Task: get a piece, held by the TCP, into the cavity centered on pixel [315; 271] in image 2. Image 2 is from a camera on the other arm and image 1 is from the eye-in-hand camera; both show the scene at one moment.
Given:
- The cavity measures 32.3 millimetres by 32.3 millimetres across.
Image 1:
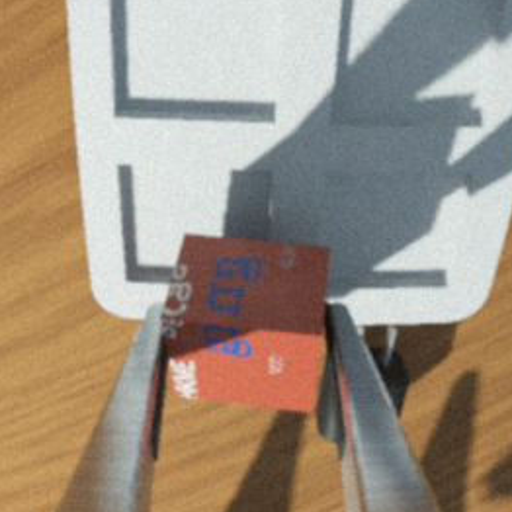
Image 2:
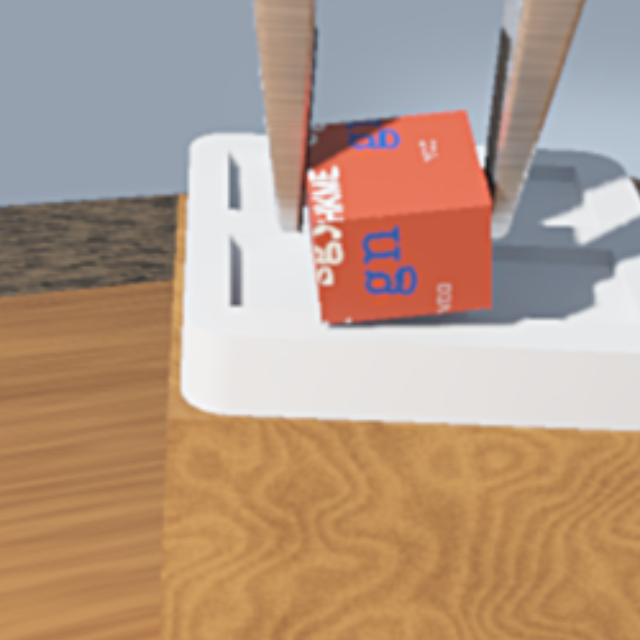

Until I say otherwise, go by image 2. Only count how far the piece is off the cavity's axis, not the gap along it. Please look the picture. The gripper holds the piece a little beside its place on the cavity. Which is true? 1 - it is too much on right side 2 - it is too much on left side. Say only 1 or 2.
1
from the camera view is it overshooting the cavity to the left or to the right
to the right
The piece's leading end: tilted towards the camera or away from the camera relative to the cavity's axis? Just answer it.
away
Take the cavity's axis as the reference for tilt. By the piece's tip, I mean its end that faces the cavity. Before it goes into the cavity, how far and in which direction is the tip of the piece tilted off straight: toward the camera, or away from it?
12° away from the camera
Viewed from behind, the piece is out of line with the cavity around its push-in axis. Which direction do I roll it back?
Clockwise
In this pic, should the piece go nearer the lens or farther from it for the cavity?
Farther
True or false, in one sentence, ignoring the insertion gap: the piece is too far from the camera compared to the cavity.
False, it is not too far from the camera.
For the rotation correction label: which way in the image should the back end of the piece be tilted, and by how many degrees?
Right, 7°
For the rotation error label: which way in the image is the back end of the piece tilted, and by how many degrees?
Left, 7°
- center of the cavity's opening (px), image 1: (194, 230)
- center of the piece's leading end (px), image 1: (257, 285)
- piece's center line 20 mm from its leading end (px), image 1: (243, 361)
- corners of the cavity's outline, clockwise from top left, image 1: (116, 164), (273, 169), (265, 288), (125, 282)
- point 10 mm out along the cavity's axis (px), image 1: (191, 259)
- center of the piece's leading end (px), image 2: (396, 265)
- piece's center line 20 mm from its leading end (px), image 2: (392, 172)
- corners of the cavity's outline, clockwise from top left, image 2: (228, 232), (393, 239), (408, 314), (229, 306)
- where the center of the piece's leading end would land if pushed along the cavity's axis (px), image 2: (393, 297)
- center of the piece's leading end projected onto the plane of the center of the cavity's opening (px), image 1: (256, 266)
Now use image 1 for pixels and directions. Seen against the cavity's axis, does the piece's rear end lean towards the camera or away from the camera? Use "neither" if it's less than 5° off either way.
away
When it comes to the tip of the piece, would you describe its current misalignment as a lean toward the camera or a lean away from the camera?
Toward
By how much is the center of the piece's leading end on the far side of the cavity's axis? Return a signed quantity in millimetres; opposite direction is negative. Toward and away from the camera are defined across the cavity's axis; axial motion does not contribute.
9.4
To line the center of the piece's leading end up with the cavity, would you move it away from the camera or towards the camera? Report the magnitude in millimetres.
towards, 9.4 mm
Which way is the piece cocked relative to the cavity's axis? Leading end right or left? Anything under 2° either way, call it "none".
right
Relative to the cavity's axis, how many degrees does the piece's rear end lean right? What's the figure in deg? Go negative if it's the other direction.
-8
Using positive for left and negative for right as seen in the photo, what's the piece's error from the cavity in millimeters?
-14.0 mm
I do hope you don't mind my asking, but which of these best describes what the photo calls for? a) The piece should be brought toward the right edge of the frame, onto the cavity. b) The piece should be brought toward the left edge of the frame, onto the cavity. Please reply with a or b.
b
